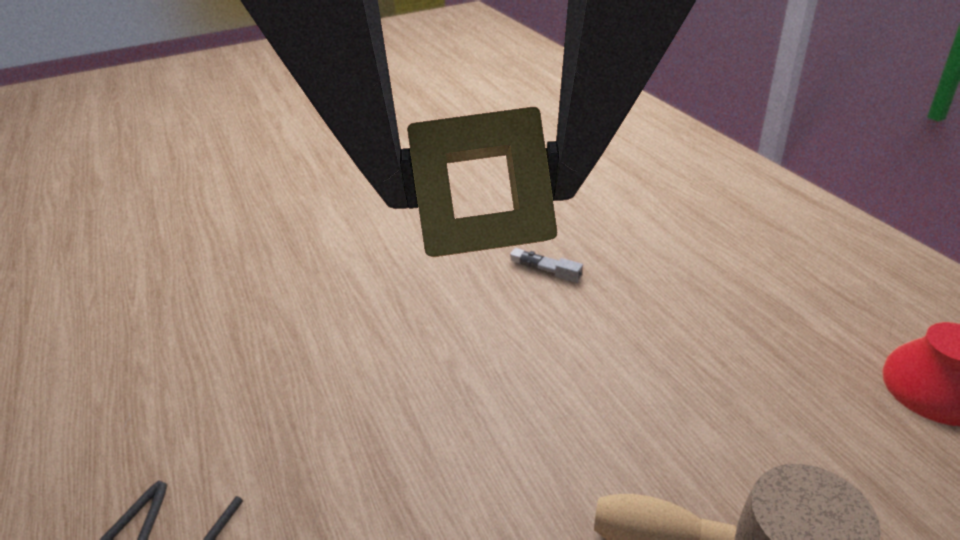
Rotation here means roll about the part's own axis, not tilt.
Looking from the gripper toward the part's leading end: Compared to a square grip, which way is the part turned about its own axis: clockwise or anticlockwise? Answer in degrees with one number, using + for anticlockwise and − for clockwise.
5.2
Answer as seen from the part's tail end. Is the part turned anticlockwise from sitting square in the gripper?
yes
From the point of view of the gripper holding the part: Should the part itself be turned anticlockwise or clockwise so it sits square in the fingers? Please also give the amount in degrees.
5.2 degrees clockwise
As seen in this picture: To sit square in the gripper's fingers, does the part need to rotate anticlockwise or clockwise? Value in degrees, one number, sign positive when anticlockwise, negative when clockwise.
-5.2
